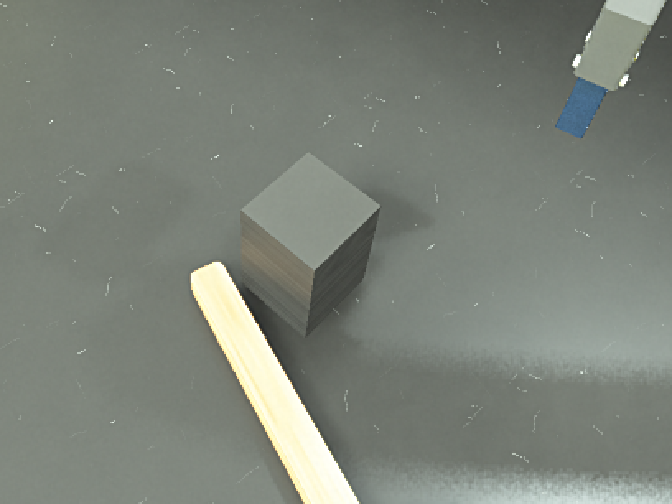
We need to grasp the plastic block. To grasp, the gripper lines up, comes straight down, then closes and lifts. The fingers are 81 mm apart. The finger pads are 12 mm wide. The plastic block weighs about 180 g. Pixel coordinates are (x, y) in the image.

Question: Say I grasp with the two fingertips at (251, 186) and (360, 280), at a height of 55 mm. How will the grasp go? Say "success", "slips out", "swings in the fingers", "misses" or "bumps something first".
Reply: success
